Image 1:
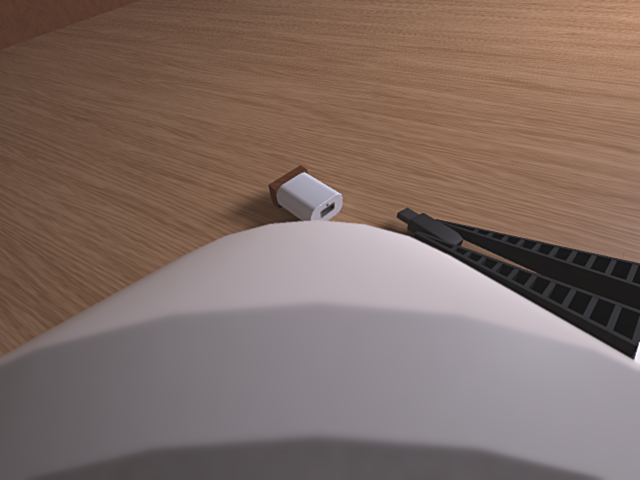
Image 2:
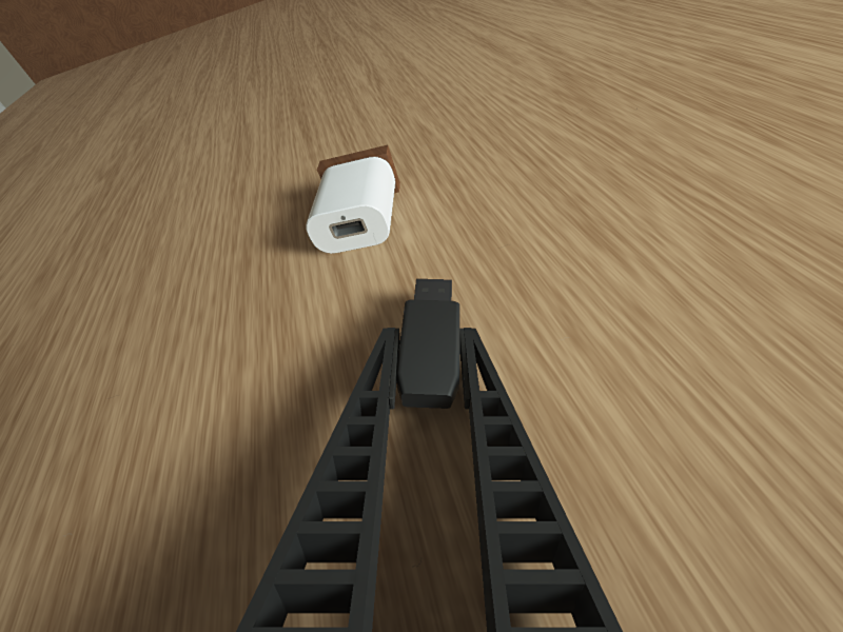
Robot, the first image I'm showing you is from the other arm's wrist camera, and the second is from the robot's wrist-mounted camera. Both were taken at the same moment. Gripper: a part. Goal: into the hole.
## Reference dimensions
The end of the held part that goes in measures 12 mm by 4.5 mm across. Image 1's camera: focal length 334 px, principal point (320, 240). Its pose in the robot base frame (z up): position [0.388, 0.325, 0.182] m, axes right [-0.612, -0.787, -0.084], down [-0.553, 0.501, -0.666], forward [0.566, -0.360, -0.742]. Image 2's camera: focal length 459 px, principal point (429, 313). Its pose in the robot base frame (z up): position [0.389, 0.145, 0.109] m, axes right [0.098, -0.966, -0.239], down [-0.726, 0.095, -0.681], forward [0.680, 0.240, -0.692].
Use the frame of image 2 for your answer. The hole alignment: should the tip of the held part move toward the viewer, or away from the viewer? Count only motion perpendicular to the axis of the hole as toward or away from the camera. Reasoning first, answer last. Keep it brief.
Image 2: leading end at (434, 283), hole at (348, 228)
Image 1: leading end at (401, 212), hole at (327, 210)
Let g be the gap along the axis, d the offset away from image 2's camera, and s the offset to the right in image 2
s ≈ 33.5 mm
In image 2 it looks 10.7 mm out along the axis: 0.59 g + 0.8 d - 0.12 s = 10.7
In image 1 it looks -28.2 mm across the axis (down is positive): 0.85 d - 0.53 s = -28.2
Solving: g = 41.6 mm, d = -12.3 mm
Final answer: away
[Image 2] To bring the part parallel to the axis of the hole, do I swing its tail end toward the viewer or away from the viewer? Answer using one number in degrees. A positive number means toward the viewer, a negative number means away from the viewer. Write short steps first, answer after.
Leading end at (434, 283)
30 mm back along its center line: (429, 353)
If it were straight, that would be at (434, 352)
The difference has a component of 1.0 px away from the viewer
At about 2.25 px/mm, that's 1.0 / 2.25 = 0.4 mm
Its tail end leans asin(0.4 / 30) = 1° that way, so its leading end points toward the viewer
Final answer: 1
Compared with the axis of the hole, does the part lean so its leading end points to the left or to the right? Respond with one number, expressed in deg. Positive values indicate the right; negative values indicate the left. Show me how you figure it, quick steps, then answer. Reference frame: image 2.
Leading end at (434, 283)
30 mm back along its center line: (429, 353)
If it were straight, that would be at (434, 352)
The difference has a component of 4.4 px to the left
At about 3.43 px/mm, that's 4.4 / 3.43 = 1.3 mm
Its tail end leans asin(1.3 / 30) = 2° that way, so its leading end points to the right
Final answer: 2
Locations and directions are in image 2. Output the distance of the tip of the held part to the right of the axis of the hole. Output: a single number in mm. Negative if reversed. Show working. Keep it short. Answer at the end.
Leading end at (434, 283), hole at (348, 228)
Gap along the axis ≈ 41.2 mm
Pushed straight in, it lands at (433, 214)
Its miss has a component of 83.5 px to the right
Scale that way ≈ 2.5 px/mm
Offset = 83.5 / 2.5 = 33.4 mm
Final answer: 33.4
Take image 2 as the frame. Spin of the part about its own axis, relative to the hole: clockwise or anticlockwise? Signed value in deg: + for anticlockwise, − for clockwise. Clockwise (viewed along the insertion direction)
-14
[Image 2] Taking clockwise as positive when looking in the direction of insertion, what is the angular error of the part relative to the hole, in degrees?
14°
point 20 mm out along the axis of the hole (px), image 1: (347, 222)
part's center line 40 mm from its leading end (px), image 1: (448, 241)
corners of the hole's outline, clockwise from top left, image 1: (321, 211), (333, 203), (333, 208), (321, 217)
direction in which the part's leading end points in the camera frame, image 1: [-0.65, -0.53, 0.55]
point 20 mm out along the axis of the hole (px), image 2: (341, 259)
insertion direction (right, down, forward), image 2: [0.01, -0.71, 0.70]
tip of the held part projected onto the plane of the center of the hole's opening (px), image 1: (359, 188)
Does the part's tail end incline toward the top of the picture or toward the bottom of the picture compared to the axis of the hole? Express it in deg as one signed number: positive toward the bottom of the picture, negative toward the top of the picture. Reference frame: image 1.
2
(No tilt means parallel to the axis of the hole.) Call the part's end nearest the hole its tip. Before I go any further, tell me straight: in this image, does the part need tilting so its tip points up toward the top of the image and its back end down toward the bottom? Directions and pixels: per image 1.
No
